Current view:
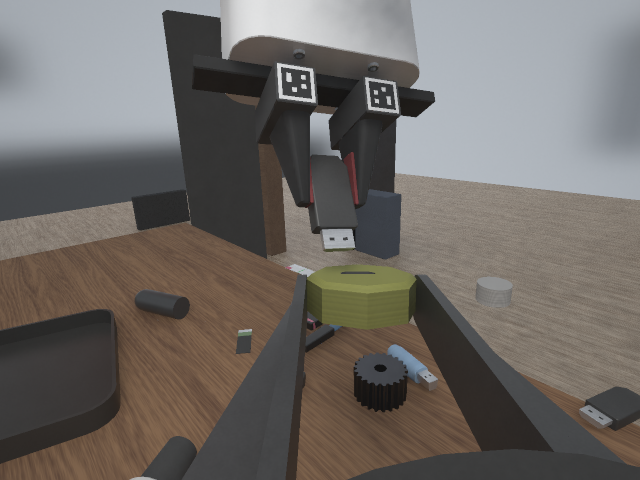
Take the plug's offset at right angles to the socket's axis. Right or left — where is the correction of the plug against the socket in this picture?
Right
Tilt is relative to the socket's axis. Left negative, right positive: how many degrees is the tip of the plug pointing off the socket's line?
10.1°
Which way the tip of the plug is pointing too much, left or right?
It points too much to the right.
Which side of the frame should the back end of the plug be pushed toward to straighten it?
Right
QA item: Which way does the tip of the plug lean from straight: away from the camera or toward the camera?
The tip leans 24.3° toward the camera.
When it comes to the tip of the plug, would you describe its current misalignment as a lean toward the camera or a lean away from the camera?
Toward
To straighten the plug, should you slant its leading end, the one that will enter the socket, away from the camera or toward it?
away
